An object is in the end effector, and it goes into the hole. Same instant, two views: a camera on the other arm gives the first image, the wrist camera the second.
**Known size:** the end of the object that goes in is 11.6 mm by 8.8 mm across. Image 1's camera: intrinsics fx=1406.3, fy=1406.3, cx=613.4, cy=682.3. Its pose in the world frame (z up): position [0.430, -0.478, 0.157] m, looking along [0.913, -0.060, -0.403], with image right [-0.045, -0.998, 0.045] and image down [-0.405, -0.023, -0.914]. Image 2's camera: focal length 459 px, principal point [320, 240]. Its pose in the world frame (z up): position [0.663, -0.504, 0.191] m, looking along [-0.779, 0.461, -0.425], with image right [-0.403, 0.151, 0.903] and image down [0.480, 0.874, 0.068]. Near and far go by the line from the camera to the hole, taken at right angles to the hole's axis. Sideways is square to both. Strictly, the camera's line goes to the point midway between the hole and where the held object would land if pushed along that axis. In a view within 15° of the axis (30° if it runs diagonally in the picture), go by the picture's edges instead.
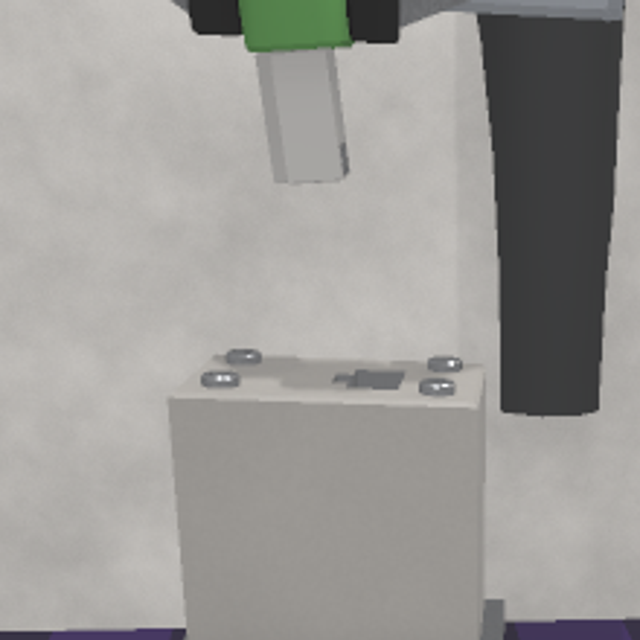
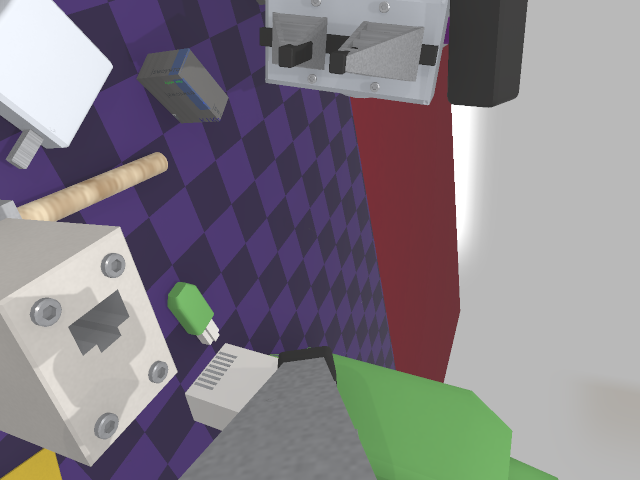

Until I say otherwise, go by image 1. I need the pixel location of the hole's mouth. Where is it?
[376, 379]
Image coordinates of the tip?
[320, 179]
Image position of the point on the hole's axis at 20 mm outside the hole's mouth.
[373, 222]
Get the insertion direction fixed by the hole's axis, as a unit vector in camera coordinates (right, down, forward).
[-0.05, 0.91, 0.40]
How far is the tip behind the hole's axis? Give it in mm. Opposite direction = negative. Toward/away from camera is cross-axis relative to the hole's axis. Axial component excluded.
+2.7
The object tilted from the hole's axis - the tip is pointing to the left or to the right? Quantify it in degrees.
6 deg right
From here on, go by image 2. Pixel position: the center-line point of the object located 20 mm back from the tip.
[315, 414]
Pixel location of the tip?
[209, 380]
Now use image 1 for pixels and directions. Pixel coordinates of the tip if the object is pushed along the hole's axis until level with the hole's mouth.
[327, 375]
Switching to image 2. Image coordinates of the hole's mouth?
[100, 321]
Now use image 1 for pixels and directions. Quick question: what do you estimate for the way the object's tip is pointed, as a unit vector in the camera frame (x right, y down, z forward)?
[0.06, 0.91, 0.41]
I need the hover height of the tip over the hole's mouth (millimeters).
24.8
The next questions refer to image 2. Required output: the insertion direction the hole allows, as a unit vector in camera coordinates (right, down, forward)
[-0.90, -0.07, 0.43]
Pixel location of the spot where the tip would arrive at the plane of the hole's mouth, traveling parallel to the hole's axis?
[106, 354]
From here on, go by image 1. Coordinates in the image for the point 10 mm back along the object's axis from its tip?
[308, 94]
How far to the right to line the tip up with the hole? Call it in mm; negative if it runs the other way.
+6.4
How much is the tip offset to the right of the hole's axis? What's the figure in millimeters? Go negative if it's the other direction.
-6.4
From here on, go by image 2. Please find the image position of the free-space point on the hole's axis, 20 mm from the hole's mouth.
[182, 338]
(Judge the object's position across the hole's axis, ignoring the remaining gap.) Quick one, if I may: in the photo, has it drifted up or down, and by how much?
Down, 5.7 mm
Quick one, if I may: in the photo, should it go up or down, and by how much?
Up, 5.7 mm
